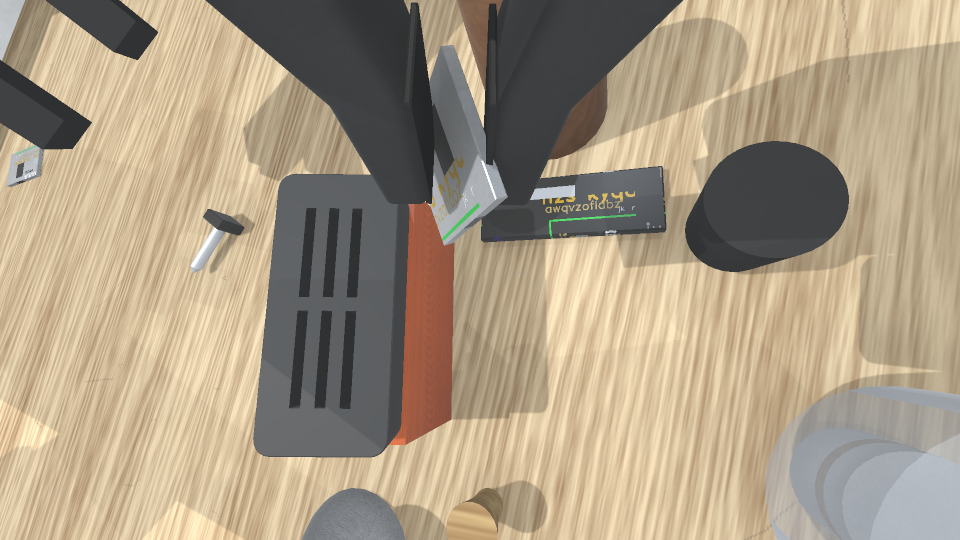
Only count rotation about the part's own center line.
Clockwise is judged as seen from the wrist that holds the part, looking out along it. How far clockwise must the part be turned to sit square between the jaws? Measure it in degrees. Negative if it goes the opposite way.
20.9
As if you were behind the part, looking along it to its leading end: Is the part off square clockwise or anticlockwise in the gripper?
Anticlockwise
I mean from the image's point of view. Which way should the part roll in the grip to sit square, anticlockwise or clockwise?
Clockwise
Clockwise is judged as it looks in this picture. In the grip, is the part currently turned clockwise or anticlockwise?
Anticlockwise
